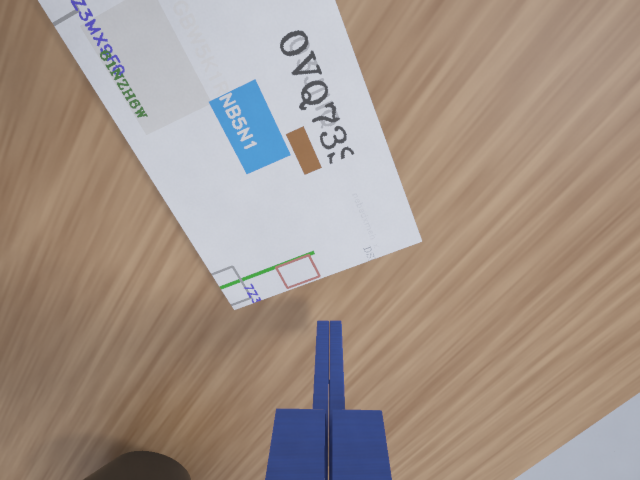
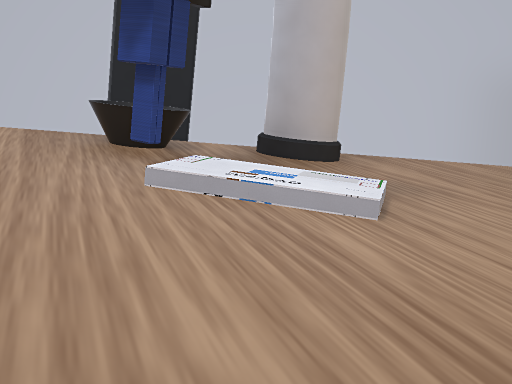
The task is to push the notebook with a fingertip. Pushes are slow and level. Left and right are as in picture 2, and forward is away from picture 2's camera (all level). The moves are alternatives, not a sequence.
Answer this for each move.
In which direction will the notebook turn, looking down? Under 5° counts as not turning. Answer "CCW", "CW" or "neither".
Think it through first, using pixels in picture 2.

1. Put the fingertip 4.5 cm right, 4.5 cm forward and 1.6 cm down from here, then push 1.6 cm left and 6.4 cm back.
Center of mass: (273, 183)
Path: (211, 164) to (180, 172)
Looking along the push, its line passes 6.3 cm right of the center of mass.
Pushing on the right turns it counterclockwise.
Answer: CCW

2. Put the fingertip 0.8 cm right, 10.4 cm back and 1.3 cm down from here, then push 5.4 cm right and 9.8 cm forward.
Center of mass: (273, 183)
Path: (124, 184) to (231, 171)
Looking along the push, its line passes 3.7 cm left of the center of mass.
Pushing on the left turns it clockwise.
Answer: CW

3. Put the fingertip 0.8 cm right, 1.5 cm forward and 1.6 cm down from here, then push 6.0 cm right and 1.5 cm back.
Center of mass: (273, 183)
Path: (157, 164) to (238, 175)
Looking along the push, its line passes 2.5 cm left of the center of mass.
Pushing on the left turns it clockwise.
Answer: CW

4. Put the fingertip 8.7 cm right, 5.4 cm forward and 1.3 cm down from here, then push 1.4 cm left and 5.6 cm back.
Center of mass: (273, 183)
Path: (266, 164) to (247, 171)
Looking along the push, its line passes 2.4 cm right of the center of mass.
Pushing on the right turns it counterclockwise.
Answer: CCW

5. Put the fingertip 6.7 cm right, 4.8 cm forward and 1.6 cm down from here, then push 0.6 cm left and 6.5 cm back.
Center of mass: (273, 183)
Path: (240, 167) to (228, 177)
Looking along the push, its line passes 3.2 cm right of the center of mass.
Pushing on the right turns it counterclockwise.
Answer: CCW
